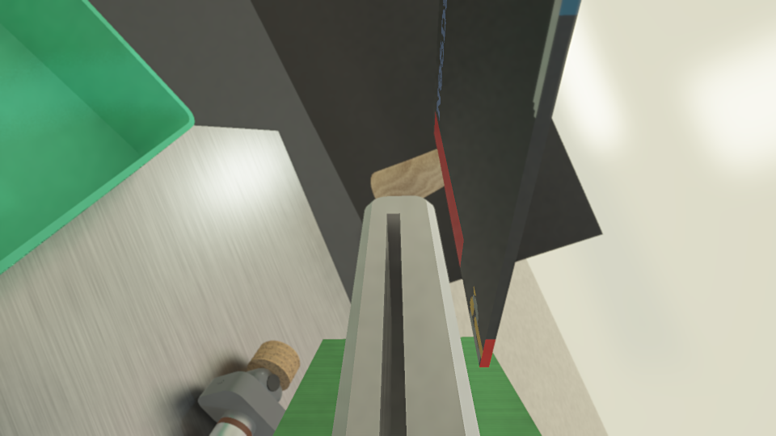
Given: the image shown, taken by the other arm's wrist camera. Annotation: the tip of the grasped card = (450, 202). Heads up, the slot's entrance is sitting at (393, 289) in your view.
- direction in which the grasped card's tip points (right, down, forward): [0.02, 0.79, 0.61]
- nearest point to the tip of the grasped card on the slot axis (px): (389, 202)
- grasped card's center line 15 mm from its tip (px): (459, 105)
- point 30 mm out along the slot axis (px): (386, 113)
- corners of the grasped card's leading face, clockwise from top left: (433, 128), (437, 128), (485, 355), (476, 355)
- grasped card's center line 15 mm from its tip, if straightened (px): (454, 99)
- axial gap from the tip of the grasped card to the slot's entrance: 17 mm
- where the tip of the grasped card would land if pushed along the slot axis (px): (446, 290)

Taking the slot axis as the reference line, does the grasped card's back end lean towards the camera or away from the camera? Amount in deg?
10° towards

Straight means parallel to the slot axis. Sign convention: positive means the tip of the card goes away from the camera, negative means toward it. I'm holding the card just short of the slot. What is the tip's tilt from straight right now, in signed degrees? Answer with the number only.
10
